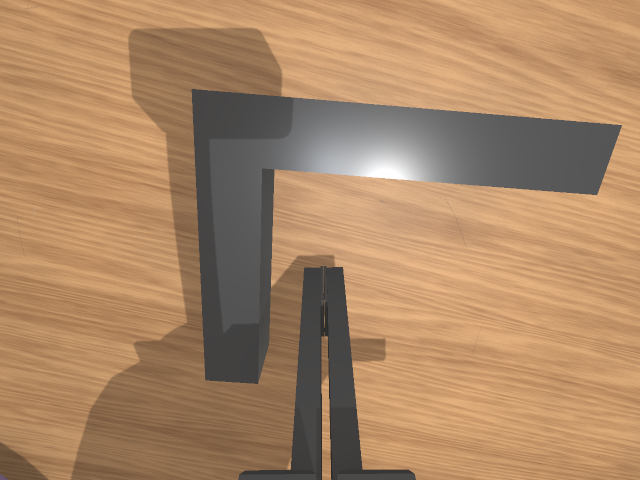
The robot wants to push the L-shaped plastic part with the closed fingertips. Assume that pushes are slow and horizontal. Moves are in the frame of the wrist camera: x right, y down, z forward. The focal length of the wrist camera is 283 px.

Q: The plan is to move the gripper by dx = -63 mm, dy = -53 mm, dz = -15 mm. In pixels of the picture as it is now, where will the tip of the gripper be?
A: (175, 165)

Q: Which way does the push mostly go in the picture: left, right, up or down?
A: left

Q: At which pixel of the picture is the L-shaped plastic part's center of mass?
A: (328, 200)

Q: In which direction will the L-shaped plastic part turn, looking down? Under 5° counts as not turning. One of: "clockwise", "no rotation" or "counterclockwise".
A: clockwise
